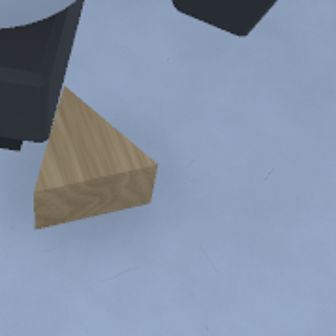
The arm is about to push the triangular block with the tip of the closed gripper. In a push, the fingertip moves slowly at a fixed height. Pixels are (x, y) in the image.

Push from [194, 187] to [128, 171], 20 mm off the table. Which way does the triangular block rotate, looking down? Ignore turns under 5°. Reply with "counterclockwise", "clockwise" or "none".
none
